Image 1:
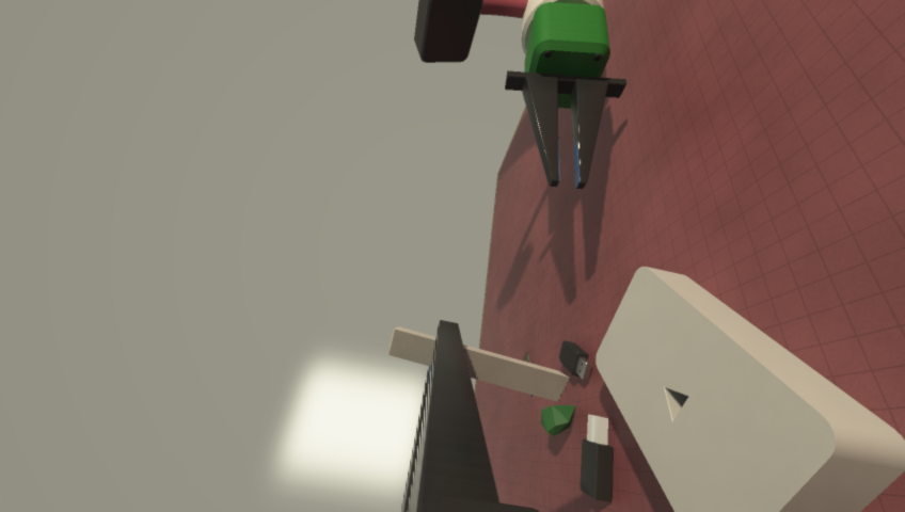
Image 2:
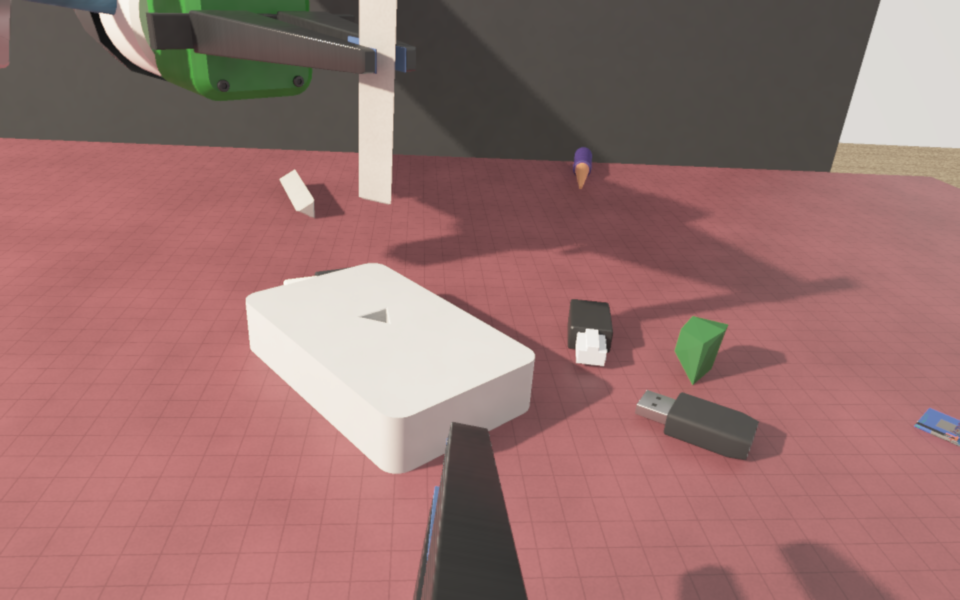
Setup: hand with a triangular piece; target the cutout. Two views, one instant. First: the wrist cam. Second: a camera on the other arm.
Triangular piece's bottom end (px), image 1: (563, 383)
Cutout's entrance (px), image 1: (674, 401)
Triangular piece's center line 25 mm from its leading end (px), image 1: (502, 366)
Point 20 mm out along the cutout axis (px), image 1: (628, 392)
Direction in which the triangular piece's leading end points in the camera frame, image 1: [0.96, 0.27, 0.01]
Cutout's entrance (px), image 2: (378, 315)
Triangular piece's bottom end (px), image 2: (379, 198)
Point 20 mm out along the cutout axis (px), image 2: (378, 269)
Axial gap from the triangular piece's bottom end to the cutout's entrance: 48 mm
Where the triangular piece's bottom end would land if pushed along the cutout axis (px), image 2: (379, 314)
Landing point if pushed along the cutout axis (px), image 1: (674, 404)
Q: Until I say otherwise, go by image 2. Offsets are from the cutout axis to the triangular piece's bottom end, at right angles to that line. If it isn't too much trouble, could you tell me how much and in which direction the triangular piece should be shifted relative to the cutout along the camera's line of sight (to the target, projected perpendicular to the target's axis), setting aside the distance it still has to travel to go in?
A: 1 mm toward the camera
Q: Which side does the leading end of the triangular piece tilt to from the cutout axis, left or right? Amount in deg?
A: 1° left
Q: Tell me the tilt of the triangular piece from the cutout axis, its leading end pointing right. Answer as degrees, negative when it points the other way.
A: -1
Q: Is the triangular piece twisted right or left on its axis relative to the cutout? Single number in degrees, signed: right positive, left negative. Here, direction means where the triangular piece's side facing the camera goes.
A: 0
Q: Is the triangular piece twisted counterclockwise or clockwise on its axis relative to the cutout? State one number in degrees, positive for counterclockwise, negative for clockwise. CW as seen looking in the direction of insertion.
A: 0
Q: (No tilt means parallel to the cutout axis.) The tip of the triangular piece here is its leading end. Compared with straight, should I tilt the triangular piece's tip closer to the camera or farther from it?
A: Closer to the camera.
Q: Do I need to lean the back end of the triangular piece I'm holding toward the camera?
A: No.
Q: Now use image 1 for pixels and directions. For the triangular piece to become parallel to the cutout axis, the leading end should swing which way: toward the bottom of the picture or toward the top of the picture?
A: Up
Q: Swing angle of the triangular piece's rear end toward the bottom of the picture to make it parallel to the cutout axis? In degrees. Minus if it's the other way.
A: 5
